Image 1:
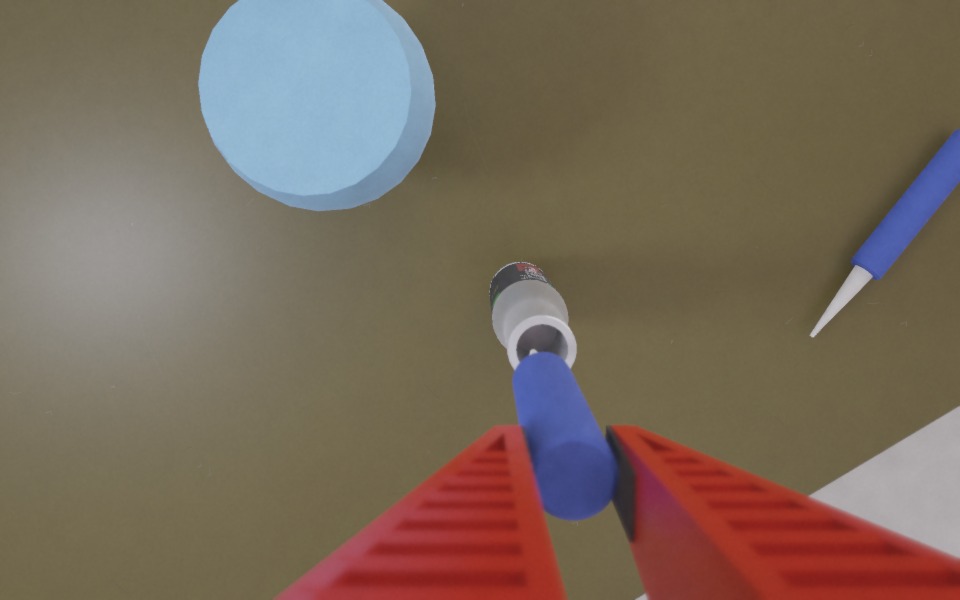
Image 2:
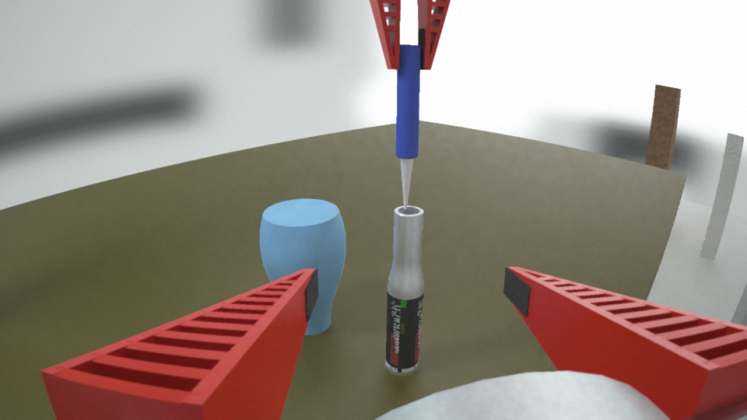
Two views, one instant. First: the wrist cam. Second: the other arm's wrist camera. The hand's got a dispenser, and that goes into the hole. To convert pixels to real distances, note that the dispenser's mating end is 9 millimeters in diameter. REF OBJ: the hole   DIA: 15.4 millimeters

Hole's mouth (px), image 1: (542, 349)
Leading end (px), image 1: (533, 352)
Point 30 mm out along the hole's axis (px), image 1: (550, 371)
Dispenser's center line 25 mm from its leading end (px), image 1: (538, 370)
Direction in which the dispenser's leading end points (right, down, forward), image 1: [0.00, -0.13, 0.99]
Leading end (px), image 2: (405, 209)
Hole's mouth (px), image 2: (408, 210)
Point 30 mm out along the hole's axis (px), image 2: (410, 169)
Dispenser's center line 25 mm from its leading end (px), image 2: (406, 174)
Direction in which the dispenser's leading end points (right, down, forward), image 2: [0.00, 0.93, 0.36]
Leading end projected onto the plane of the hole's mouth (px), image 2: (405, 211)
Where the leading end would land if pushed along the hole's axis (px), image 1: (532, 351)
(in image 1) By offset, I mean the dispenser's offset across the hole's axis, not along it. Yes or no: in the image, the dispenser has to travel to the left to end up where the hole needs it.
No
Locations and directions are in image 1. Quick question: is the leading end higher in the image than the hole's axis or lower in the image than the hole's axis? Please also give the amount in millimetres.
0.4 mm lower
